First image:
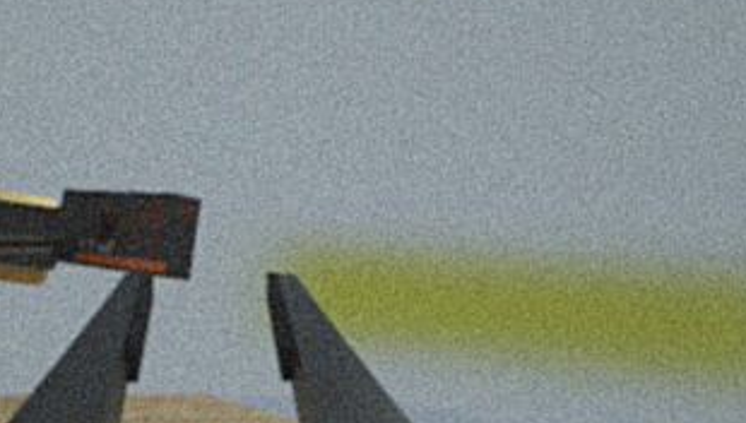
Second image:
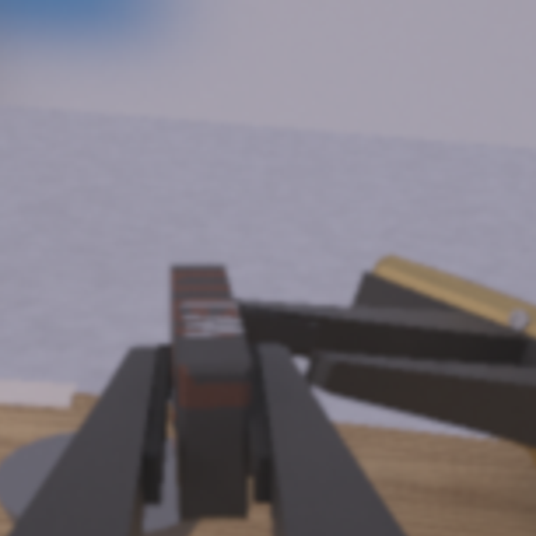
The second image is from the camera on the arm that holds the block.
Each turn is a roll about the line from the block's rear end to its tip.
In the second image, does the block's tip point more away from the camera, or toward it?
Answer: away
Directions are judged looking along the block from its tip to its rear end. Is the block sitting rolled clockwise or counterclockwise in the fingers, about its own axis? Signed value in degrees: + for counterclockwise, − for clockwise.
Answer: 0
